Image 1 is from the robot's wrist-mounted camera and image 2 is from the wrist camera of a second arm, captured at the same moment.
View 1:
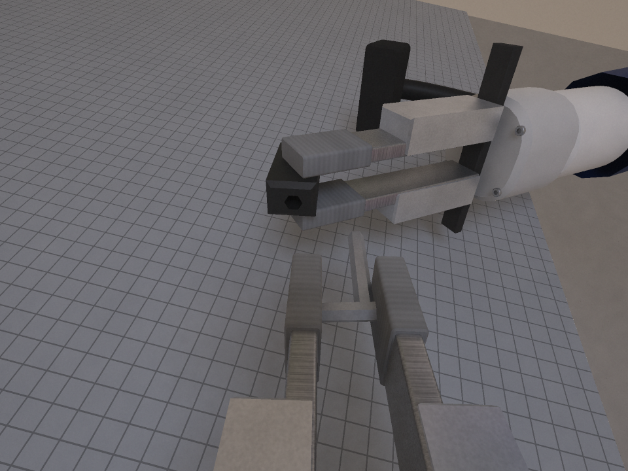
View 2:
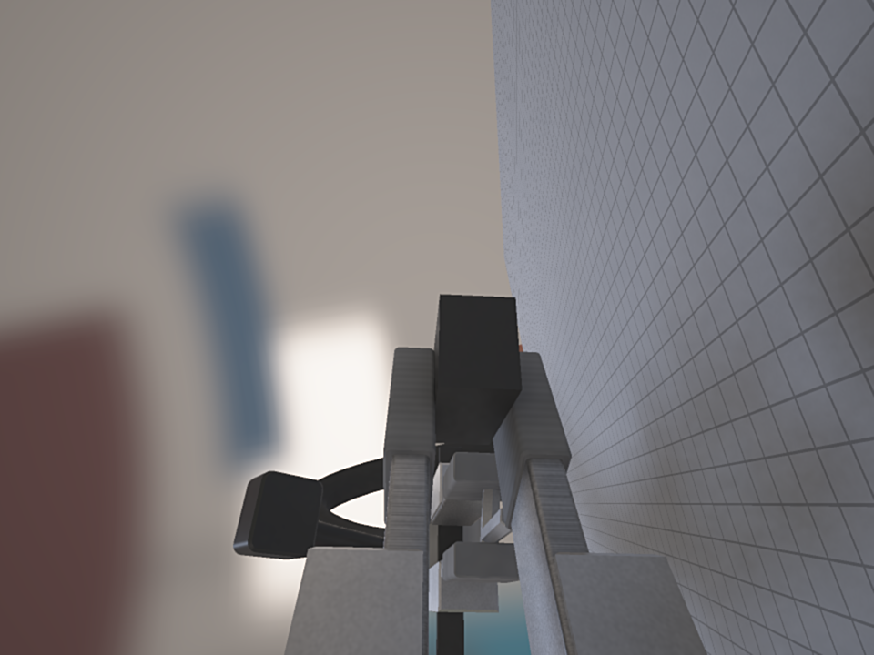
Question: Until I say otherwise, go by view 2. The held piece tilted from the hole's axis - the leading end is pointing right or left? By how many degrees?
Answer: Left, 1°

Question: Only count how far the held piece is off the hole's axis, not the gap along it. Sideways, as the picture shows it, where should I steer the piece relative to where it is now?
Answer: Further left

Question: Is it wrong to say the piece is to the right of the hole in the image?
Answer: No

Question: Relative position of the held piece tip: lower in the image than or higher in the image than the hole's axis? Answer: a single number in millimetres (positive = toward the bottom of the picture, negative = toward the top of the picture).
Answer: 26.8

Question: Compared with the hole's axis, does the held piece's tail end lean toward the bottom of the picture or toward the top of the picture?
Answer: Down

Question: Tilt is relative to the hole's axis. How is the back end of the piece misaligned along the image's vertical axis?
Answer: Tilted down

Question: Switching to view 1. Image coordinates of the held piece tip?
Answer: [355, 236]

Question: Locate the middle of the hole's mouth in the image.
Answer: [293, 202]

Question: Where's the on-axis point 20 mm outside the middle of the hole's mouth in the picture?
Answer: [287, 230]

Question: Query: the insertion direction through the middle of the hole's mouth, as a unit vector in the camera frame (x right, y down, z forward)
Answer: [0.06, -0.58, 0.81]

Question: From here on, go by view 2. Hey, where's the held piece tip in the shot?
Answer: [511, 516]

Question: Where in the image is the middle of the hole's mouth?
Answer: [460, 413]

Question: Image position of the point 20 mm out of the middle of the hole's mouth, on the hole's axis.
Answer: [454, 432]

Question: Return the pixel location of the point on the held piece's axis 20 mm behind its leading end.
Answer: [499, 527]

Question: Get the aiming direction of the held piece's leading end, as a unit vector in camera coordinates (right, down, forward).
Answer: [0.04, -0.50, -0.87]

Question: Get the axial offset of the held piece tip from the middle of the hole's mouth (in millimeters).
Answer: 2.2 mm

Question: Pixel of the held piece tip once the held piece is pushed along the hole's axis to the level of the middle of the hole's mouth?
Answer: [512, 515]

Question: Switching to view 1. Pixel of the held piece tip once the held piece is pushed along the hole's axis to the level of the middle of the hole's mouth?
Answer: [355, 233]
